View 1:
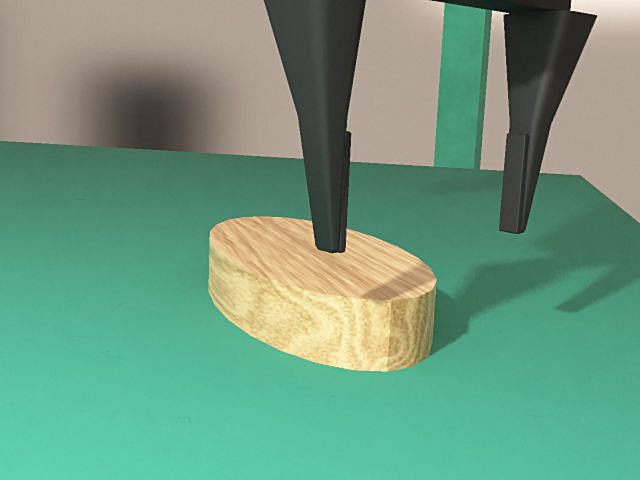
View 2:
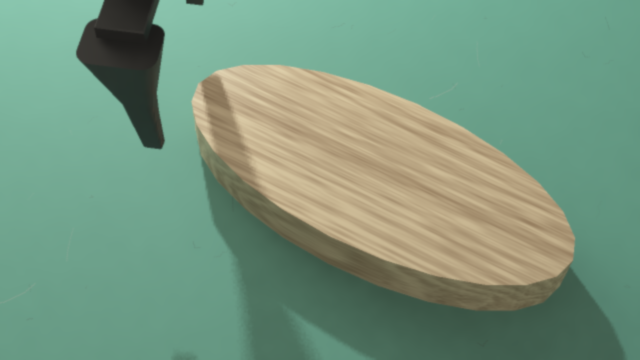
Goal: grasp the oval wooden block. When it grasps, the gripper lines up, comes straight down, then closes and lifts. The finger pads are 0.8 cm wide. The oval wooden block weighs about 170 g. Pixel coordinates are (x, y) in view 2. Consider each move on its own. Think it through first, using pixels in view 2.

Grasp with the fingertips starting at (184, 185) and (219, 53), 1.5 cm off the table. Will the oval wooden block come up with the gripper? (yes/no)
Way in: clear.
The fingers overlap it by 0.9 cm from their tips.
They meet a corner or a slope.
That's too steep for friction to hold.
Answer: no

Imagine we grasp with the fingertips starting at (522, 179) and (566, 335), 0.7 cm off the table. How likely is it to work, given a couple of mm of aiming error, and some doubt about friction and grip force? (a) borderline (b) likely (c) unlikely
Way in: clear.
The fingers overlap it by 1.7 cm from their tips.
They only catch its edge, so the first finger pushes it aside.
Answer: c

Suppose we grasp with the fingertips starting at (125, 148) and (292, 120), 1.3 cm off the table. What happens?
Way in: a finger hits the oval wooden block at (291, 100).
Answer: A finger hits the oval wooden block on the way in.

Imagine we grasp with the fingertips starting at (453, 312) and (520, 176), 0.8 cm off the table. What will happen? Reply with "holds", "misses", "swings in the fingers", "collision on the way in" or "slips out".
Way in: clear.
The fingers overlap it by 1.6 cm from their tips.
Width at the pads: 6.5 cm
Once gripped, the pads press on it about 20° from head-on.
Weight: about 170 g
Center of mass: (373, 181), 5.7 cm horizontally from the middle of where it's gripped
The pads can hold that.
Answer: holds
